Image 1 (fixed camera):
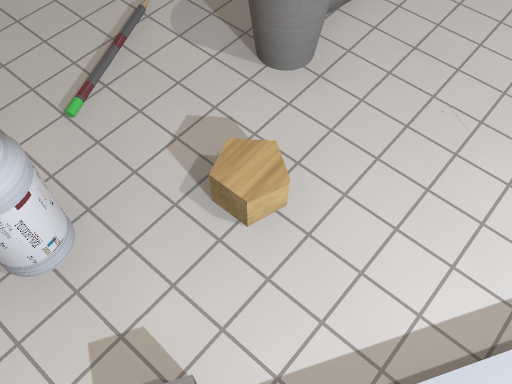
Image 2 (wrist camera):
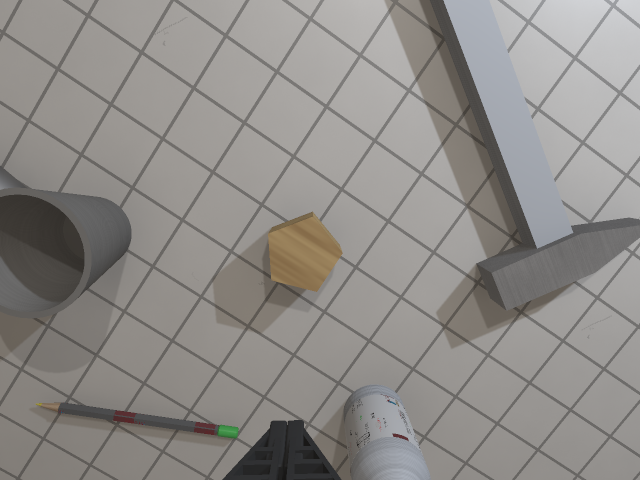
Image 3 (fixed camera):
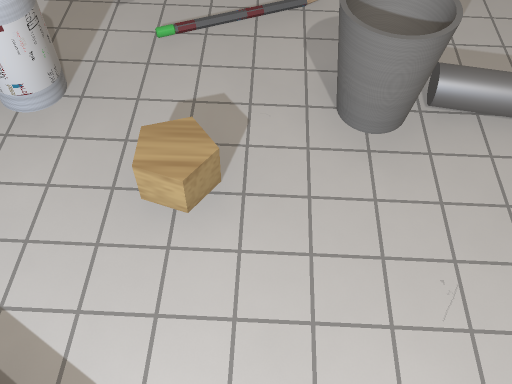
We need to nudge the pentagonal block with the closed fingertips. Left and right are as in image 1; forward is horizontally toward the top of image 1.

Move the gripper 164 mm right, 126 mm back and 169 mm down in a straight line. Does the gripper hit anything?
Yes
